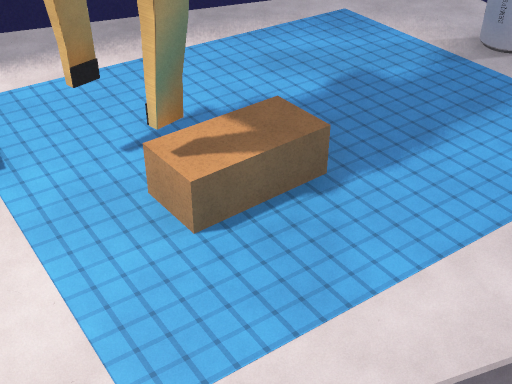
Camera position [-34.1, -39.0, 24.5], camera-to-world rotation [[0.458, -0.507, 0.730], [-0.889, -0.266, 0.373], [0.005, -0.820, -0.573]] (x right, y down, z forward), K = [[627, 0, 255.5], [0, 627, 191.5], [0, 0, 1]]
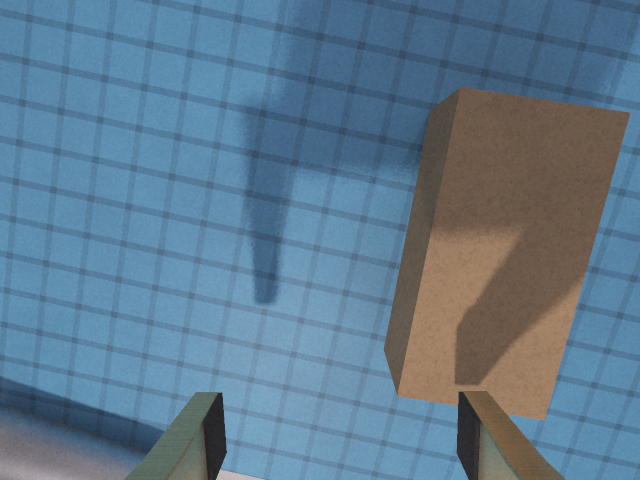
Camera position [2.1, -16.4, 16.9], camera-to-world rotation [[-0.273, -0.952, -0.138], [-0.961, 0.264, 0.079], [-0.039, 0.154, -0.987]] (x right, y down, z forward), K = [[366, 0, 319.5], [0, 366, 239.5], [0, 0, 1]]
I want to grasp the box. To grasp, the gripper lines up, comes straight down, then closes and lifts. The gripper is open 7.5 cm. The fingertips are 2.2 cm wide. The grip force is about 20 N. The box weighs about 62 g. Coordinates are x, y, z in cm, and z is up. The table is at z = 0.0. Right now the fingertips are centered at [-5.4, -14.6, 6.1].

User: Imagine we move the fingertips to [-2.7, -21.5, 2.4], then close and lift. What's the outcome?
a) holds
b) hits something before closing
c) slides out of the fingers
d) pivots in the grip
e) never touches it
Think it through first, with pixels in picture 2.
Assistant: Open fingertips: [394, 264] and [586, 260]
Their height above the table: 2.4 cm
Way in: clear.
The fingers overlap it by 1.5 cm from their tips.
Width at the pads: 6.0 cm
Once gripped, the pads press on it about 10° from head-on.
Weight: about 62 g
Center of mass: [483, 253], 0.3 cm horizontally from the middle of where it's gripped
The pads can hold that.
Answer: a

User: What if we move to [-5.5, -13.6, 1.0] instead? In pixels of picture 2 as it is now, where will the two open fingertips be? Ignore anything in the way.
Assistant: [239, 357] and [401, 356]

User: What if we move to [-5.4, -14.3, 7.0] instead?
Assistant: [208, 444] and [460, 445]
